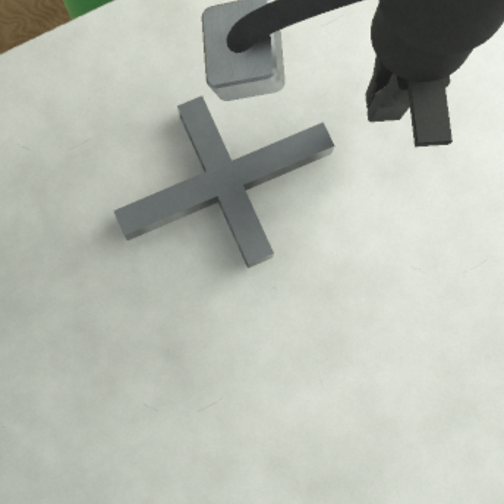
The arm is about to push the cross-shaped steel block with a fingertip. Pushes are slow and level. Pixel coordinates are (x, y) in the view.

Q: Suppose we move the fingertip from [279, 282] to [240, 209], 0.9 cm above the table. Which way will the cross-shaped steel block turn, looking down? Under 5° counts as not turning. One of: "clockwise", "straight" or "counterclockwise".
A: straight
